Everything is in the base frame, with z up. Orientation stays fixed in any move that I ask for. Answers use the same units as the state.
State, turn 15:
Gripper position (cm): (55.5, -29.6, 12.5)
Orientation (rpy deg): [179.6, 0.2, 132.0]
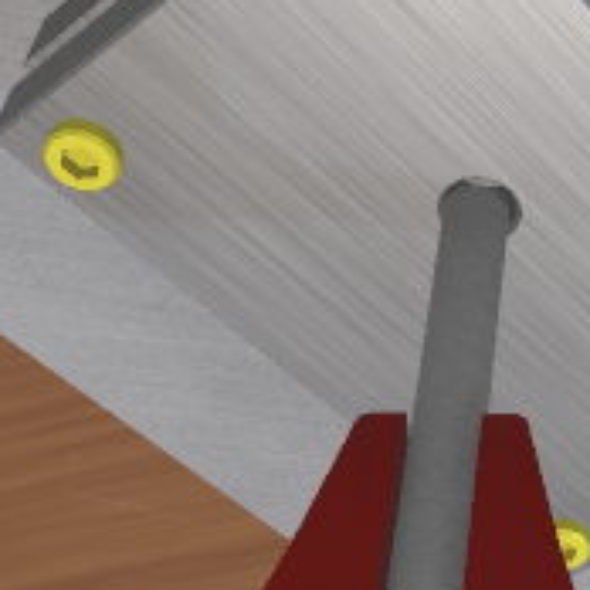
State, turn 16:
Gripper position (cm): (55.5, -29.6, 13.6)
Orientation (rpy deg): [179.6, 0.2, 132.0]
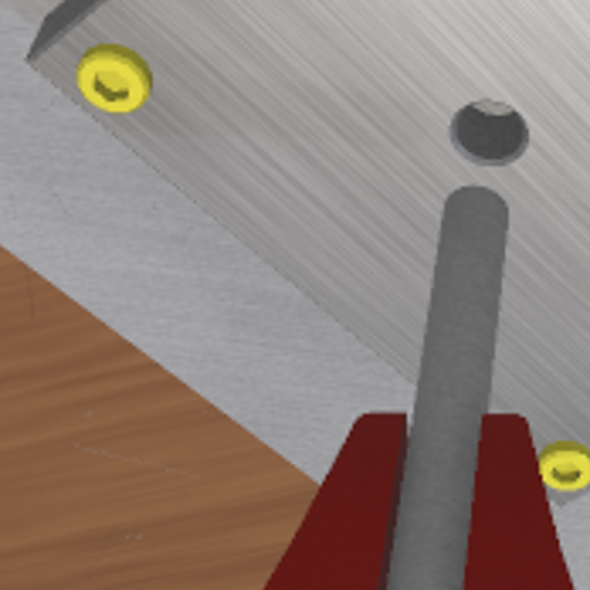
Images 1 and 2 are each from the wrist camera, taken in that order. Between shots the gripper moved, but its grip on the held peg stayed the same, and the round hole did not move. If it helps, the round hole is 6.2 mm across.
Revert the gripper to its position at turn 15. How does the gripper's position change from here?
(0.0, 0.0, -1.1)

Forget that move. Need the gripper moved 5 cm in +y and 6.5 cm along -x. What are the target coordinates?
(49.0, -24.6, 13.6)
